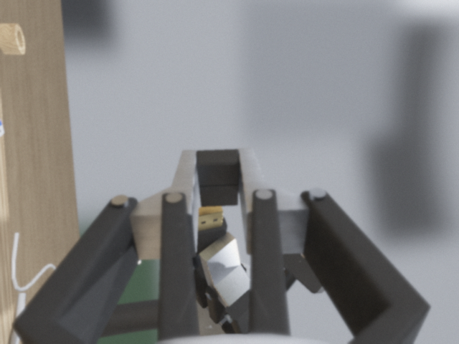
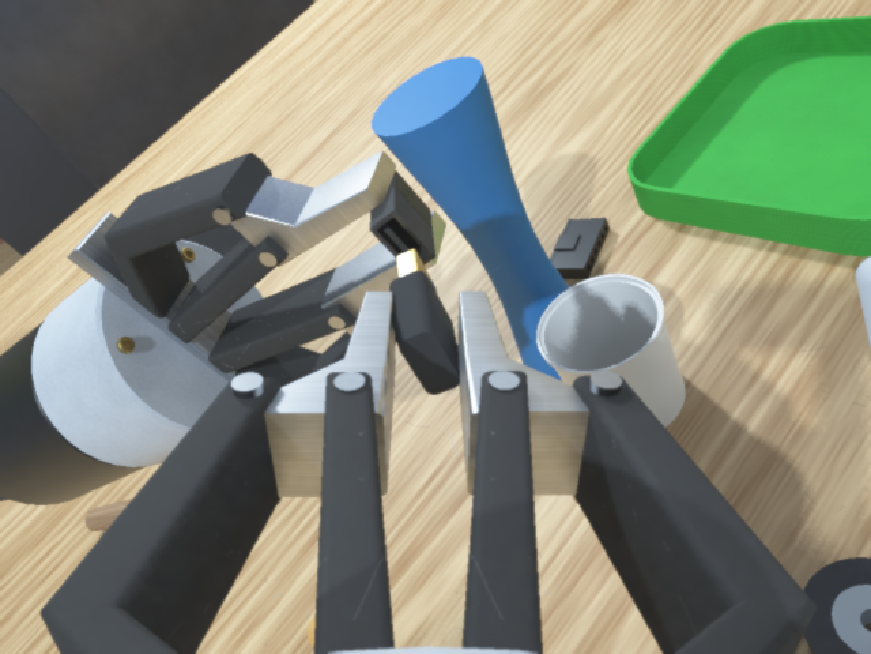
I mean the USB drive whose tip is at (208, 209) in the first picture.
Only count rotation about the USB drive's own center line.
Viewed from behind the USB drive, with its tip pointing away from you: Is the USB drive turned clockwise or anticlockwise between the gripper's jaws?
anticlockwise
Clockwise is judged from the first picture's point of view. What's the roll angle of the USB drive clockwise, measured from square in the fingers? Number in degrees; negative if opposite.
24
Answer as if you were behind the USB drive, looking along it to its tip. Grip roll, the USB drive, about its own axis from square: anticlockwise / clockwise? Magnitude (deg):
anticlockwise, 24°
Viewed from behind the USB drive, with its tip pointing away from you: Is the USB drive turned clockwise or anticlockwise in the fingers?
anticlockwise
